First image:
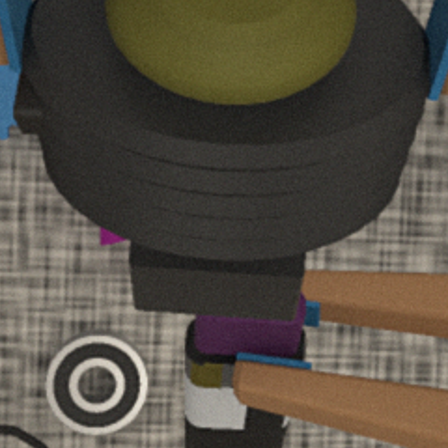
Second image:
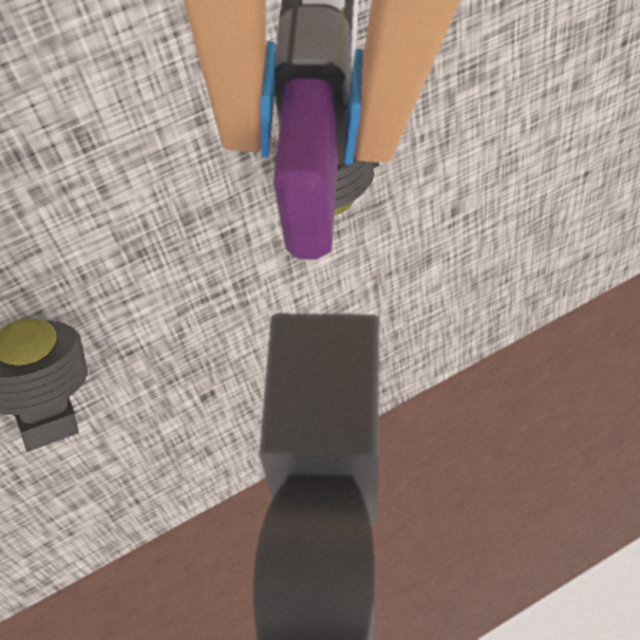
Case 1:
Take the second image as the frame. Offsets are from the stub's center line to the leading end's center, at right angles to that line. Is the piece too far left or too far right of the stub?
right

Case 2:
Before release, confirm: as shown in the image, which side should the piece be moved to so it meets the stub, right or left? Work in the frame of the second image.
Left

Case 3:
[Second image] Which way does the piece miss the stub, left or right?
right

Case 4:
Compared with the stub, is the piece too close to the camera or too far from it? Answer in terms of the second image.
Too far

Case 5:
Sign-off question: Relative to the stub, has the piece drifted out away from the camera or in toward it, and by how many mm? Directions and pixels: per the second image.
Out away from the camera, 7.1 mm
